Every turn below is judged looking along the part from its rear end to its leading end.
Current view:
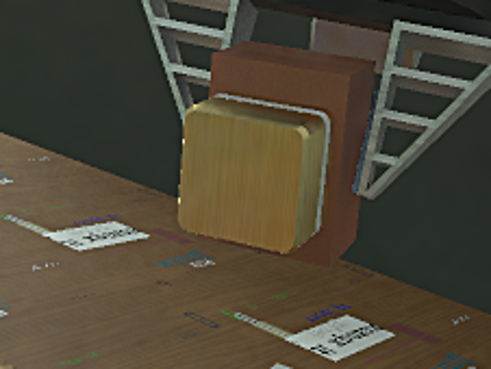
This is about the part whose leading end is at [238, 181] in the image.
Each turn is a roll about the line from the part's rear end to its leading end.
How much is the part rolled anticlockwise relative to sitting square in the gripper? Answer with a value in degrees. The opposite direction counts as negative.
-4
